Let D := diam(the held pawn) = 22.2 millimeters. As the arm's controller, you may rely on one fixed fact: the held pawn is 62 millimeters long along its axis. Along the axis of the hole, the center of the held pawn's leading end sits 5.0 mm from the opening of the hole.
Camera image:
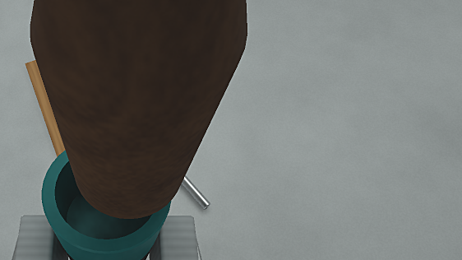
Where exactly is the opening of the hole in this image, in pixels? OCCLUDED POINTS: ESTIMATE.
(106, 190)
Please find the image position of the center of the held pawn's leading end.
(128, 168)
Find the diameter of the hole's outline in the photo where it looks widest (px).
103 px
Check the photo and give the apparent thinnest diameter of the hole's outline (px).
93 px
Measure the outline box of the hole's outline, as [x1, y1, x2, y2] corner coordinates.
[54, 146, 158, 239]
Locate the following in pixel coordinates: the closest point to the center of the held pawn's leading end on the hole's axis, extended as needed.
(106, 178)
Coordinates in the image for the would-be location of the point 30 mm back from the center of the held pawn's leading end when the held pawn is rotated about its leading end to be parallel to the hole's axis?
(144, 14)
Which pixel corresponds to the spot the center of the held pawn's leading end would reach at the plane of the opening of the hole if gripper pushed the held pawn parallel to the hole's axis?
(127, 180)
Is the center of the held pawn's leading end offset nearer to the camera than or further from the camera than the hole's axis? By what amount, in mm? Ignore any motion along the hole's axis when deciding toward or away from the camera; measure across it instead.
Further, 2 mm
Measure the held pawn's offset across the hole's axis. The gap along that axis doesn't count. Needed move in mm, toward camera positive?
2 mm
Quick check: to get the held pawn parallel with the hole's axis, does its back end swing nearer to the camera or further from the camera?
Further
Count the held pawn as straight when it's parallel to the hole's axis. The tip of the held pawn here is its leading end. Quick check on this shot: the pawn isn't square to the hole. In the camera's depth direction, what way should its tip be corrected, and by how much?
Toward the camera, 3°
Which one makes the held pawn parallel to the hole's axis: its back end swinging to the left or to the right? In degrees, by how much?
Right, 1 degree
